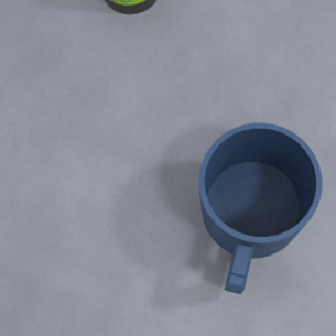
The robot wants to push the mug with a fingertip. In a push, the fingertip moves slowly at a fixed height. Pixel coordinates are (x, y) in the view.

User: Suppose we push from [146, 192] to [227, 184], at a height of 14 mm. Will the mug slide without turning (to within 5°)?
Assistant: No.
